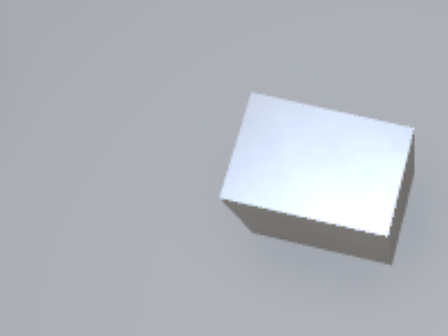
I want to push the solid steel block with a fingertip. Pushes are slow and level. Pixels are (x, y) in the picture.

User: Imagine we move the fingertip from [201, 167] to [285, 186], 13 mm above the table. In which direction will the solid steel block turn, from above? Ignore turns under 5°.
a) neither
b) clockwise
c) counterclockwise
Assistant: a
